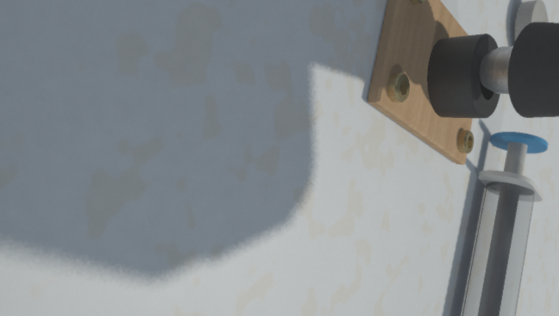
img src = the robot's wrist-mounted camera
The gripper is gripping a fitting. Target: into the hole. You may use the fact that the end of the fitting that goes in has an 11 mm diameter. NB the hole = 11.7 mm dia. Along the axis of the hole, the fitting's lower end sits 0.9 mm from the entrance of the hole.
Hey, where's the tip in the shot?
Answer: [489, 70]
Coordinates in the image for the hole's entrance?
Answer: [488, 76]
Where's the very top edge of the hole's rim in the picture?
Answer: [488, 52]
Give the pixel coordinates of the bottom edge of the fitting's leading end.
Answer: [488, 88]
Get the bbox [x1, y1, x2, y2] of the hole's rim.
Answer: [479, 52, 496, 100]
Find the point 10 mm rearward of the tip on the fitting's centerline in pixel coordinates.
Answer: [538, 70]
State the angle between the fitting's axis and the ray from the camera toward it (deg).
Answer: 63°
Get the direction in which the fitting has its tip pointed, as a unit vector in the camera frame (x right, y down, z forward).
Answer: [-0.49, -0.10, 0.87]
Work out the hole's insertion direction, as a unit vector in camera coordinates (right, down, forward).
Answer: [-0.63, -0.03, 0.78]
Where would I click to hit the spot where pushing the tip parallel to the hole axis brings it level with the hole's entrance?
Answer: [485, 70]
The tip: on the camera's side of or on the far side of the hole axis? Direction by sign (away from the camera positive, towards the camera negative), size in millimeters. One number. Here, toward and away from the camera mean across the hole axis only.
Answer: -2.3
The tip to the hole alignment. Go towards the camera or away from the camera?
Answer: Away
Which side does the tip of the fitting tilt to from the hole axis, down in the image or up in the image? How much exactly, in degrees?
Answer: Up, 3°
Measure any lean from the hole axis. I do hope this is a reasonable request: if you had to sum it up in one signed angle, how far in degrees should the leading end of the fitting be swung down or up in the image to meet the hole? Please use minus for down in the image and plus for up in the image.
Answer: -3°
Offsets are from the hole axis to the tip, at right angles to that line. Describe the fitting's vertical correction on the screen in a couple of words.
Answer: Move it down
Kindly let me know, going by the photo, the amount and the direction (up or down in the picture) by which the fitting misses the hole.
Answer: Up, 1.4 mm
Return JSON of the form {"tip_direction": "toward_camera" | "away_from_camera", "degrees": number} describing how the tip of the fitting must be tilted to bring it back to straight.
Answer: {"tip_direction": "toward_camera", "degrees": 10}
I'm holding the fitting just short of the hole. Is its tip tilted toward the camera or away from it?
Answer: Away from the camera.
